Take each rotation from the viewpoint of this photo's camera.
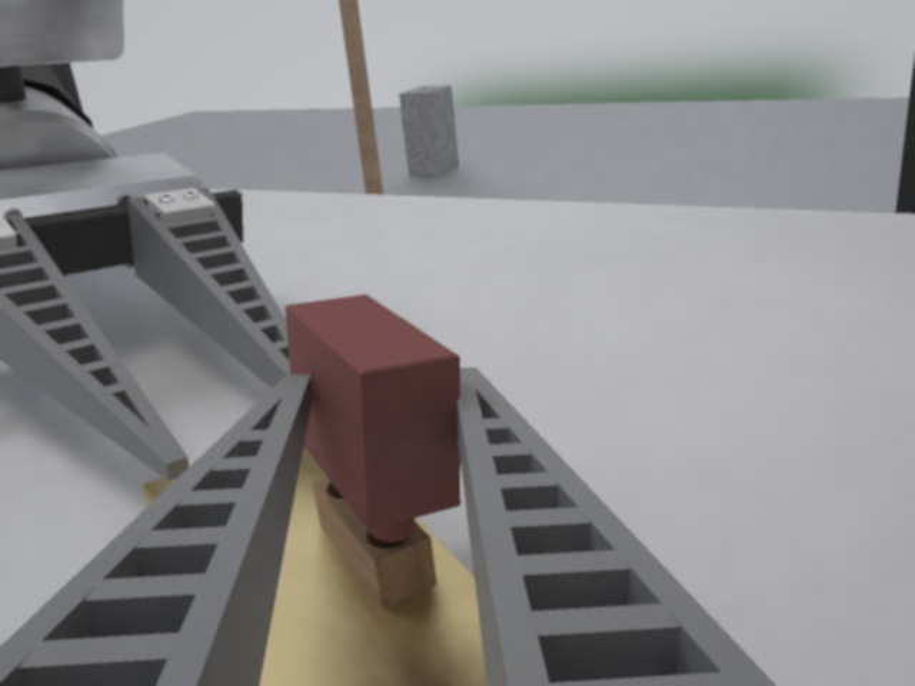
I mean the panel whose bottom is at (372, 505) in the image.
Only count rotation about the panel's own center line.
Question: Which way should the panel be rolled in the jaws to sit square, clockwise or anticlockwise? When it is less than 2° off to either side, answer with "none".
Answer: Clockwise
